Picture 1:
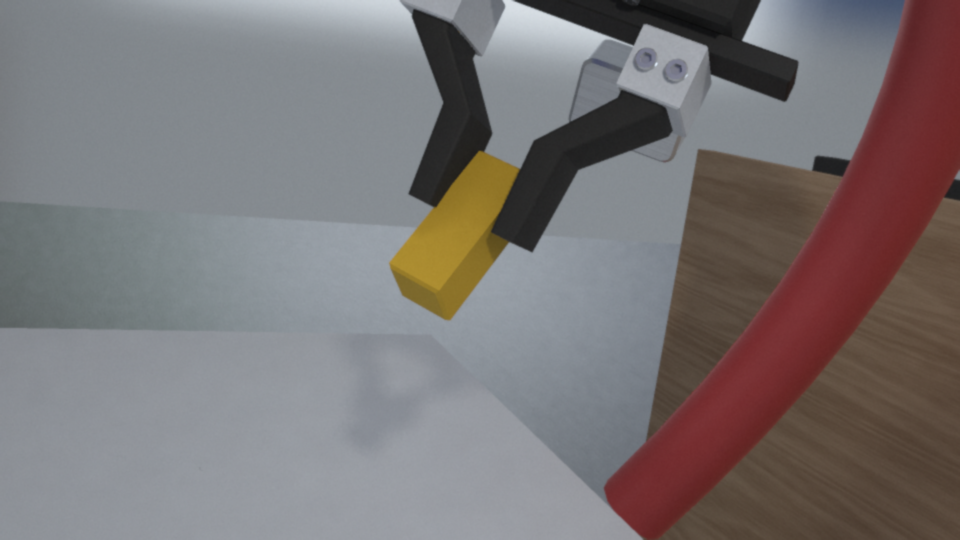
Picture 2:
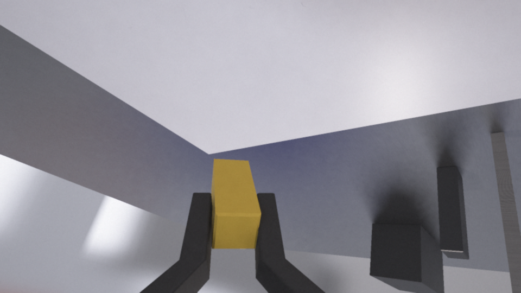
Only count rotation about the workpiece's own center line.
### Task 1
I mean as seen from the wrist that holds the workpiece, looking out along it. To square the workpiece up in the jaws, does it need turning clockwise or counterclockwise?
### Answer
counterclockwise
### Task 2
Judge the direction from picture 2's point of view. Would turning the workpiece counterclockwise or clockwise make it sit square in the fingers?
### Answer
counterclockwise
